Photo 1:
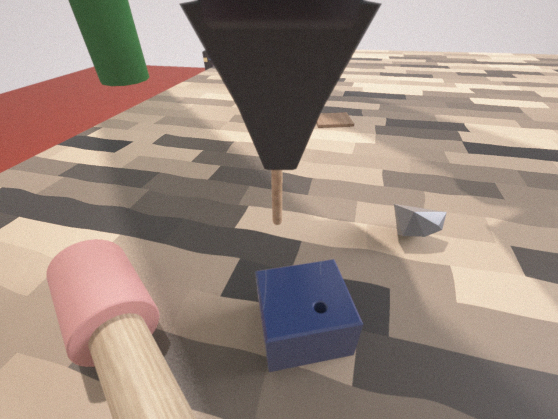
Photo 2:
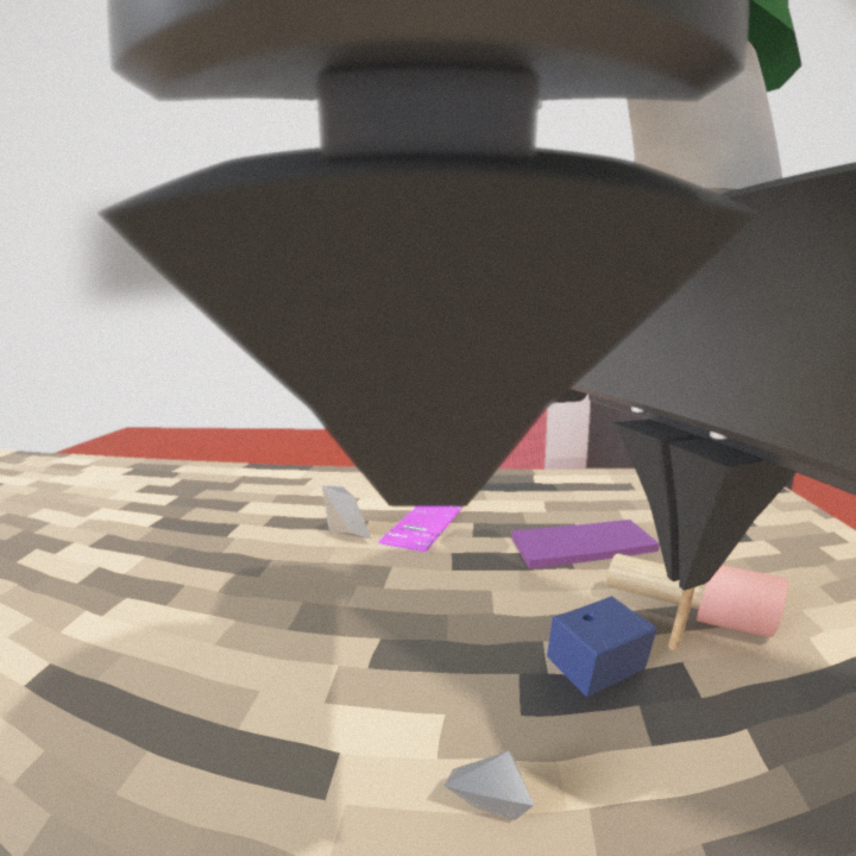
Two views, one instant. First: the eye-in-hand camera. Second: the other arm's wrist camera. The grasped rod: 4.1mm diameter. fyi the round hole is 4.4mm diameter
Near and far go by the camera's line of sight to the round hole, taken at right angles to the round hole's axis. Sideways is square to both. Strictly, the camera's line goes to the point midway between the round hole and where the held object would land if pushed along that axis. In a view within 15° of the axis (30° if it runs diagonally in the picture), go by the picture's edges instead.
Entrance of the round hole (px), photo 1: [320, 307]
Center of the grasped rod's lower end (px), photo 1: [277, 223]
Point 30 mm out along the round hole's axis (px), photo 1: [327, 243]
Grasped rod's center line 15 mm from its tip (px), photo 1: [277, 194]
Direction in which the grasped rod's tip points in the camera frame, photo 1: [0.00, 0.78, 0.63]
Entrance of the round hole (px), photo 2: [588, 617]
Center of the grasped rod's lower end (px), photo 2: [672, 649]
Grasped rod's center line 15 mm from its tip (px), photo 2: [682, 614]
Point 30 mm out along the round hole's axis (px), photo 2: [599, 551]
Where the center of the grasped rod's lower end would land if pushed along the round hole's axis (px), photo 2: [668, 661]
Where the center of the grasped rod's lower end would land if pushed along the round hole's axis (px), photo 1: [277, 234]

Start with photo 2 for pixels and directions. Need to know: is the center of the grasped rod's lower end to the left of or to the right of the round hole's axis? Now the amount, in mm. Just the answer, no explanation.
Right, 34 mm

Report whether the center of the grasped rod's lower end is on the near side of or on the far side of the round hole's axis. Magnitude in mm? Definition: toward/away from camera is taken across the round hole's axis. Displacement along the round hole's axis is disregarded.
Near side, 19 mm

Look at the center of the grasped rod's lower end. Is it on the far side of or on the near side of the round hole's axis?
Near side

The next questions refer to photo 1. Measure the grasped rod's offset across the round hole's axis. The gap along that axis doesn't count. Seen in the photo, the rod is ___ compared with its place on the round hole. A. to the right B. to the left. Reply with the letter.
B

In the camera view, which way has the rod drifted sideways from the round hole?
To the left
